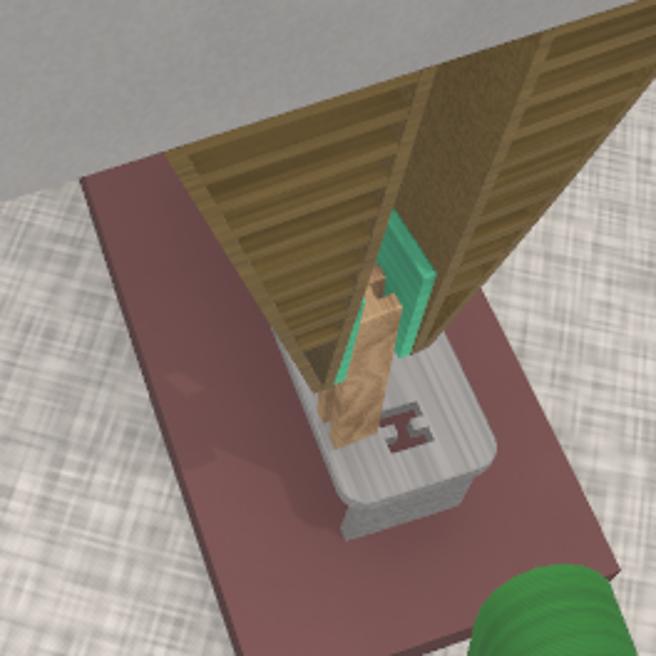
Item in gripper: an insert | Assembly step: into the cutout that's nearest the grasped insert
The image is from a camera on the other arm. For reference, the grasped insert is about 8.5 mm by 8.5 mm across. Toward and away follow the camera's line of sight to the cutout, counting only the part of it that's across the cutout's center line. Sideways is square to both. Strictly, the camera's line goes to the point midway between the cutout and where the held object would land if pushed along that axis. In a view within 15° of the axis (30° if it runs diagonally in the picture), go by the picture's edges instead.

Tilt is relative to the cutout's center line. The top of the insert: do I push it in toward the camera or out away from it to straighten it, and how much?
Out away from the camera, 6 degrees
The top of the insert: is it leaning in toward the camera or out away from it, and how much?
In toward the camera, 6 degrees
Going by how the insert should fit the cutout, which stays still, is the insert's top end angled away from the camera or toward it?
The top end is angled 6 degrees toward the camera.
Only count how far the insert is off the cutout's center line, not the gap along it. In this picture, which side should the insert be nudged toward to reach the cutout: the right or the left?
It should be nudged toward the right.
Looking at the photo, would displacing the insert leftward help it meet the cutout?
No
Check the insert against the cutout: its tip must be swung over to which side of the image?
Left
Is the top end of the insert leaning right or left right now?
Left
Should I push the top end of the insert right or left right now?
Right
